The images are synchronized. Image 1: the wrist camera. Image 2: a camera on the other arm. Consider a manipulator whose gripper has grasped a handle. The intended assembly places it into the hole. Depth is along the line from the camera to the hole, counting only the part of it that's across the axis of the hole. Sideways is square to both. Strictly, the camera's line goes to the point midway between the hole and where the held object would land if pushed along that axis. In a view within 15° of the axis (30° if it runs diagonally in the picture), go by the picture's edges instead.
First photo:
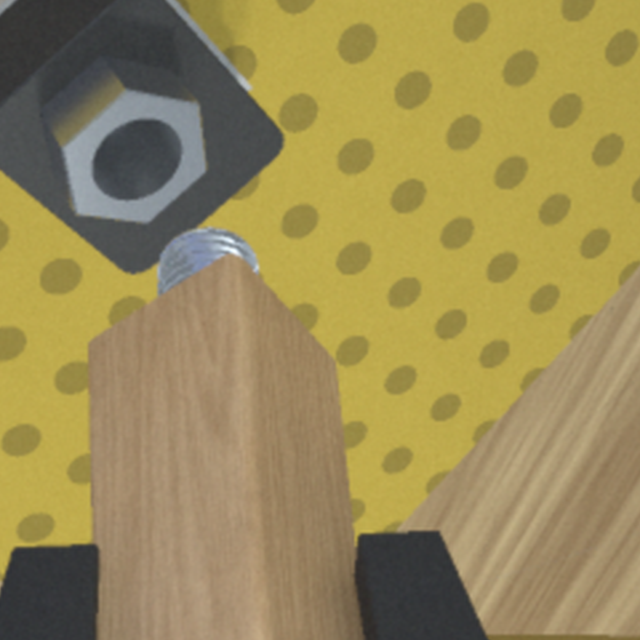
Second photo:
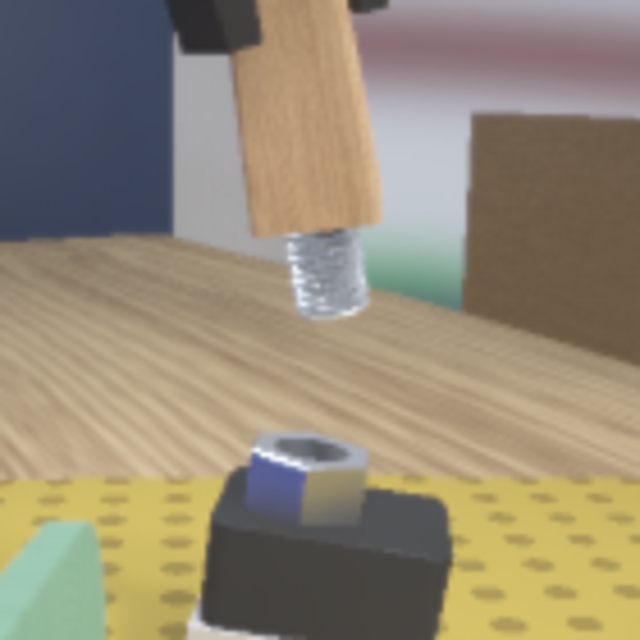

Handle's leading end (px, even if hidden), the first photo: (207, 266)
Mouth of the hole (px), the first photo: (137, 160)
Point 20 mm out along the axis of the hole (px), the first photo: (179, 223)
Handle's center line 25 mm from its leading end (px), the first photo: (214, 371)
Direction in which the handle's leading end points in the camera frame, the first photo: [-0.07, -0.51, 0.86]
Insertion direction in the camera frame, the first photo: [-0.42, -0.52, 0.74]
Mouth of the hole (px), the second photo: (311, 449)
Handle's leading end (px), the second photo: (333, 307)
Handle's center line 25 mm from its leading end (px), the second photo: (316, 196)
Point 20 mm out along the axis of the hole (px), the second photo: (325, 361)
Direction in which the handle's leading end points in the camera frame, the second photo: [0.15, 0.79, 0.59]
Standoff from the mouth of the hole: 32.1 mm
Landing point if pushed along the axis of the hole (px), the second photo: (311, 449)
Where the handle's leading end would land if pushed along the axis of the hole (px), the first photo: (136, 160)
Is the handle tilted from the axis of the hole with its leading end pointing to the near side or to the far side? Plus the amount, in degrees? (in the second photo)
Far side, 14 degrees
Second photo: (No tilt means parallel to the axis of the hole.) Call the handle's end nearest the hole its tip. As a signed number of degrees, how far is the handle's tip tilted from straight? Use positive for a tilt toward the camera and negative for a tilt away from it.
-14°
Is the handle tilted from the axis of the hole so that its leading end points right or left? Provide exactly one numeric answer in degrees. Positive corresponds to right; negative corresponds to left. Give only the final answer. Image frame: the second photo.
+15
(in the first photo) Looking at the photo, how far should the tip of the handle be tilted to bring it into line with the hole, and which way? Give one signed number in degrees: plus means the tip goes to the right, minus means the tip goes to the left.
-17°
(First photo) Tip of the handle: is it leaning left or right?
Right.
